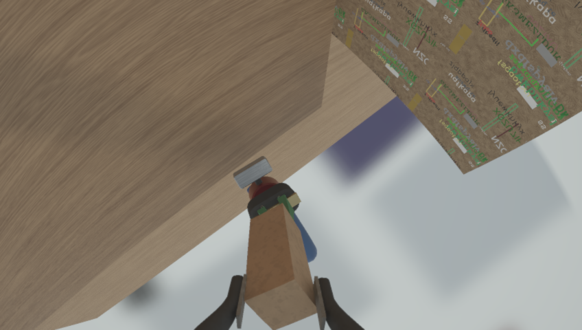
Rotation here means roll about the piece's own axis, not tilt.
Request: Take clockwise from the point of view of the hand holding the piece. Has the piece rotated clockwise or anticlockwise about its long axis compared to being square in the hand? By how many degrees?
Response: 31.7° anticlockwise
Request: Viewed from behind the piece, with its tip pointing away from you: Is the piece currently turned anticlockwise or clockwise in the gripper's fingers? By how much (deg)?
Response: 31.7° anticlockwise
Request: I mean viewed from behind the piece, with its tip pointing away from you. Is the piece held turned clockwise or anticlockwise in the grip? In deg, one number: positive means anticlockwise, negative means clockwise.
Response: 31.7
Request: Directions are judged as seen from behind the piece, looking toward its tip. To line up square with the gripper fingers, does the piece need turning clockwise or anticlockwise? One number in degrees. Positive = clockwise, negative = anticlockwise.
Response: 31.7
